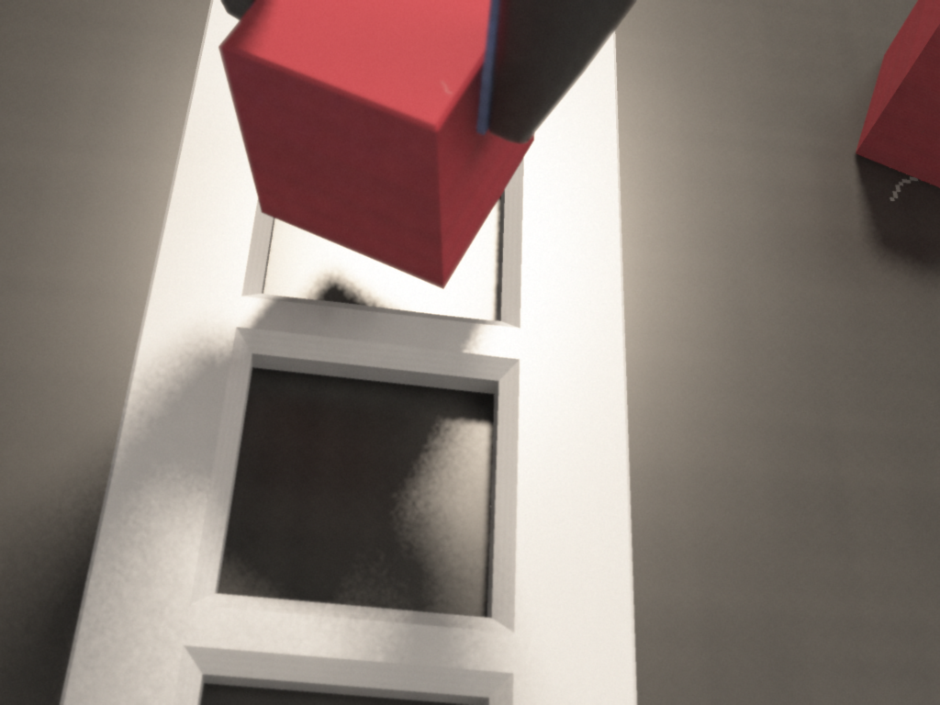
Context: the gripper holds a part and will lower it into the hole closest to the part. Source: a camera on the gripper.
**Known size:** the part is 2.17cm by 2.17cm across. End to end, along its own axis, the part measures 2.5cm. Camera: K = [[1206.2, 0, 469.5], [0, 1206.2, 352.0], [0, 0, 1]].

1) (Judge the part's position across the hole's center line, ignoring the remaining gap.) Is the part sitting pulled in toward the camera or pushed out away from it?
Pulled in toward the camera, 6.6 mm.
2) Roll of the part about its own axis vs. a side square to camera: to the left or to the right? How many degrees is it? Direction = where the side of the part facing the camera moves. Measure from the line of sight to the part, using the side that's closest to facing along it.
32 degrees left
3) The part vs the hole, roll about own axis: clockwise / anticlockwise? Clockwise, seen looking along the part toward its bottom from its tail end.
Clockwise
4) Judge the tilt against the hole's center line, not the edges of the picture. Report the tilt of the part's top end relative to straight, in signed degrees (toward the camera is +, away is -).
+2°
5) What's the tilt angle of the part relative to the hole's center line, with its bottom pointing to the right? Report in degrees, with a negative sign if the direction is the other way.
9
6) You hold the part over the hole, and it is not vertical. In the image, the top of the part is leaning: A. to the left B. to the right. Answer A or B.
A
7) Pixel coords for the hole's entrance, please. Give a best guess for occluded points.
[392, 201]
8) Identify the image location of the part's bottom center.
[400, 177]
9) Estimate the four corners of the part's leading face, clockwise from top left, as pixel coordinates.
[361, 75], [534, 142], [443, 291], [262, 214]
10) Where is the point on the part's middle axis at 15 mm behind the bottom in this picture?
[392, 82]
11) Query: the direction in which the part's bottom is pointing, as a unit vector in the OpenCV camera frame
[0.00, 0.49, 0.87]
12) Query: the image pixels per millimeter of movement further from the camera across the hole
6.6
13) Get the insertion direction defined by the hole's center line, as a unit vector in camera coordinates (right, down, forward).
[-0.15, 0.51, 0.85]
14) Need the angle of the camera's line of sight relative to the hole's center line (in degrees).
38
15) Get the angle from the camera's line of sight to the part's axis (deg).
38
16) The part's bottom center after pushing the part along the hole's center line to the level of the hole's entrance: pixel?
[389, 246]
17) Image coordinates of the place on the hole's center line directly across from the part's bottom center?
[404, 131]
